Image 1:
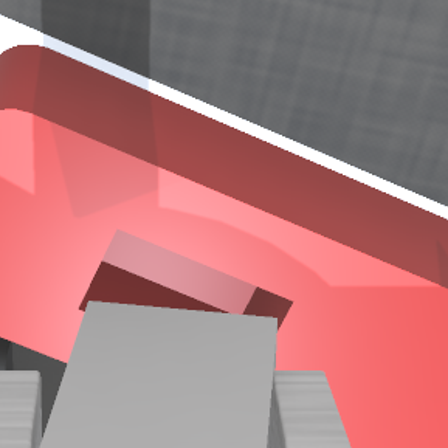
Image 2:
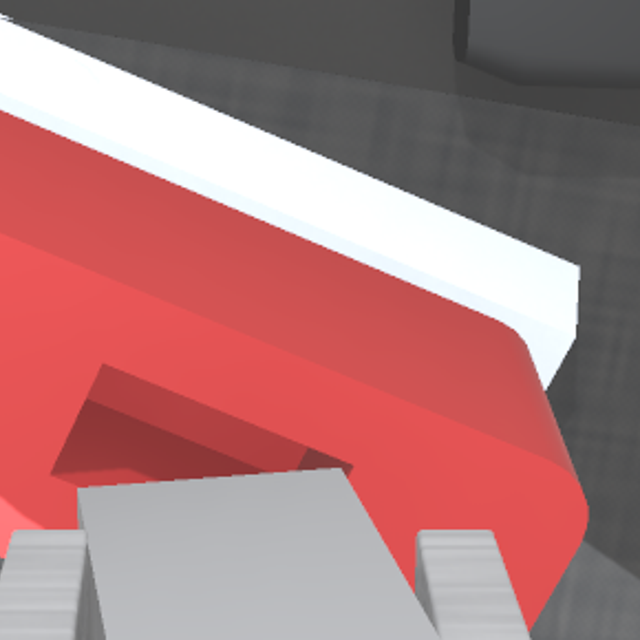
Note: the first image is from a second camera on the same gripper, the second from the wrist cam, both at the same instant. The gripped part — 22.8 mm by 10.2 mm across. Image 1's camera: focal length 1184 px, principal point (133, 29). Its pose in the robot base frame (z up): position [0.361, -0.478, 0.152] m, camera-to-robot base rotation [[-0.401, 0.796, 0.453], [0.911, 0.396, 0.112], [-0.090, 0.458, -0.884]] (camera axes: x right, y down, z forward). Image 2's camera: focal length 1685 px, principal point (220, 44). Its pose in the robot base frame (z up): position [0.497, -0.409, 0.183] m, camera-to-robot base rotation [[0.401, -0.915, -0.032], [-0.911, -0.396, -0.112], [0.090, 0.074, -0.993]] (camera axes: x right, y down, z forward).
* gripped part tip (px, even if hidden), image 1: (182, 341)
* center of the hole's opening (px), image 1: (185, 305)
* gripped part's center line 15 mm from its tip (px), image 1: (165, 426)
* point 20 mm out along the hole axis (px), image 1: (193, 392)
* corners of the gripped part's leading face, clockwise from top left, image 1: (93, 302), (273, 318), (270, 380), (95, 363)
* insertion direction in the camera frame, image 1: [0.00, -0.27, 0.96]
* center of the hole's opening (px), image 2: (201, 470)
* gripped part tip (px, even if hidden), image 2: (210, 531)
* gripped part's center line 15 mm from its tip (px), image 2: (240, 615)
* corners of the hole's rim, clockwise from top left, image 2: (102, 362), (354, 465), (296, 573), (49, 474)
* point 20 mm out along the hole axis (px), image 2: (198, 600)
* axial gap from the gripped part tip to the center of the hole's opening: 9.5 mm
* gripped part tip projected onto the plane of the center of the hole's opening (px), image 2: (211, 473)
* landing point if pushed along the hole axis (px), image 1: (179, 303)
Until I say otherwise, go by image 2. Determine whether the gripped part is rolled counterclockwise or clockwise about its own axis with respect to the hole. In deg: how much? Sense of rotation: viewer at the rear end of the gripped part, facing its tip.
counterclockwise, 24°
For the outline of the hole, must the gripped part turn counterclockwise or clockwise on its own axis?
clockwise
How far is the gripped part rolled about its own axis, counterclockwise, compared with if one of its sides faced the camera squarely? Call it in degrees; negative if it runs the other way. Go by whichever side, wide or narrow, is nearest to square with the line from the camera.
-18
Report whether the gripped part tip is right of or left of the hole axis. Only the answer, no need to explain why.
right
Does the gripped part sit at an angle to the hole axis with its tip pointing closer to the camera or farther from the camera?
farther
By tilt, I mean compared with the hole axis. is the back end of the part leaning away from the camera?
no
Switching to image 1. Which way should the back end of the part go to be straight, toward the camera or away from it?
Toward the camera, by 6°.
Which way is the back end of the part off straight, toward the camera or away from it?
Away from the camera, by 6°.
